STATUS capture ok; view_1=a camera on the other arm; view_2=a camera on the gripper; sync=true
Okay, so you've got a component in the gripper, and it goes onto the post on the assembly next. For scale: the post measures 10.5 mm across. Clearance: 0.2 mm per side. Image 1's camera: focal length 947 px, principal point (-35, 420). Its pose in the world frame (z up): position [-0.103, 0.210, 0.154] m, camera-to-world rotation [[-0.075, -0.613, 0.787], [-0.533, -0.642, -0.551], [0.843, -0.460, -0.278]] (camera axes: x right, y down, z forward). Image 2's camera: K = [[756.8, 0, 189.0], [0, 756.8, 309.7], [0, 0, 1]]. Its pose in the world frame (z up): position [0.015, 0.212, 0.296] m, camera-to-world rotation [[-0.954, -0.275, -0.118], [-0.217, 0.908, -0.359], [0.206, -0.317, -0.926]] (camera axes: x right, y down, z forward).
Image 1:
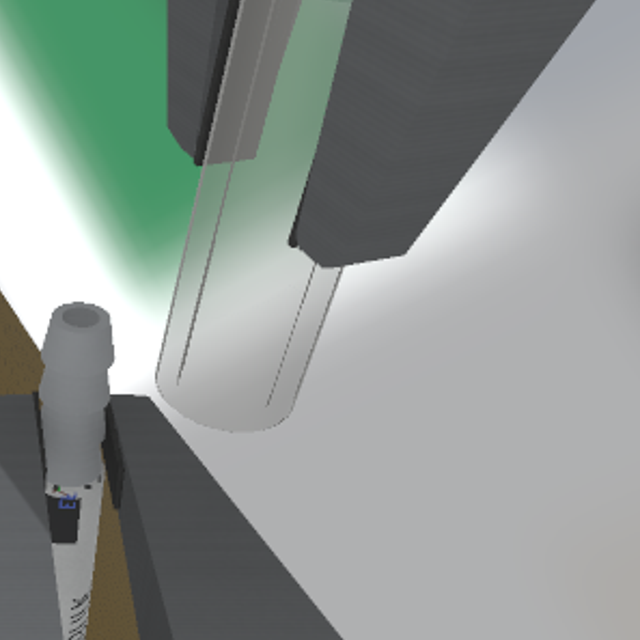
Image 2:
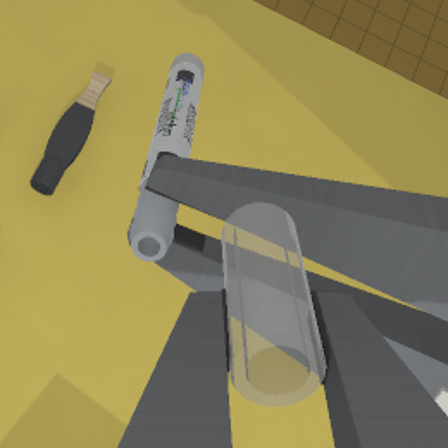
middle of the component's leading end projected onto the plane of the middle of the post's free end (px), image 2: (258, 227)
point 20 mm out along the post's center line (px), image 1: (93, 180)
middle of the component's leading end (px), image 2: (258, 235)
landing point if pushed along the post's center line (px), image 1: (219, 408)
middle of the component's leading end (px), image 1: (223, 387)
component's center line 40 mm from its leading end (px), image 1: (323, 47)
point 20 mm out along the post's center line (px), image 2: (137, 297)
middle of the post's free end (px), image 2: (148, 246)

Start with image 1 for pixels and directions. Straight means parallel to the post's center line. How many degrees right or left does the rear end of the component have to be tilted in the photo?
3.4° left.

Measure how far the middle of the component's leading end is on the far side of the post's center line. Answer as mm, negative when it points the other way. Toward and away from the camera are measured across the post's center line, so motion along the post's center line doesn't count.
-17.1

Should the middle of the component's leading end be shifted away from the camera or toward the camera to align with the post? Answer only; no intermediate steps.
away
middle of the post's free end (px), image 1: (81, 317)

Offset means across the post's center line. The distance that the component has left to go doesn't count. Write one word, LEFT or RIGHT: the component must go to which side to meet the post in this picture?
LEFT

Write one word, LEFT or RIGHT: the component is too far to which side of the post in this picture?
RIGHT

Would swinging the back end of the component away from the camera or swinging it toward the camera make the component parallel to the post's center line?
away

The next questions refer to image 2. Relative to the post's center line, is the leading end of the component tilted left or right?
left

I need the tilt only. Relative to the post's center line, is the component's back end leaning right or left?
right
